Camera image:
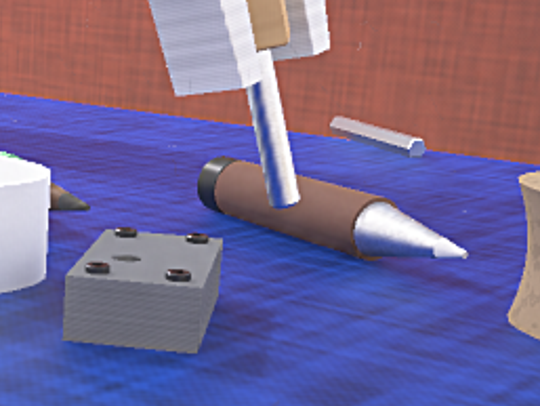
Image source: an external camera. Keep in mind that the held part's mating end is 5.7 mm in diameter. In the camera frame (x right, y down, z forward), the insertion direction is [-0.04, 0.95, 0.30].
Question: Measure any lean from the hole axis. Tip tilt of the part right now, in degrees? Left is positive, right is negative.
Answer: -16°

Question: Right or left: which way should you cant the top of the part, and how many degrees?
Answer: Right, 16 degrees

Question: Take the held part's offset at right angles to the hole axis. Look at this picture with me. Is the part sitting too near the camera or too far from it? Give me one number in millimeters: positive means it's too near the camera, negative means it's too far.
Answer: +22.0 mm
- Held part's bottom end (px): [285, 205]
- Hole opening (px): [126, 257]
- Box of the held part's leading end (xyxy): [274, 202, 296, 209]
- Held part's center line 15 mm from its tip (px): [270, 129]
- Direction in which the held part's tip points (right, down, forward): [0.25, 0.92, 0.32]
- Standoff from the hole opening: 17.2 mm
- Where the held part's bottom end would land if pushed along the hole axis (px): [276, 293]
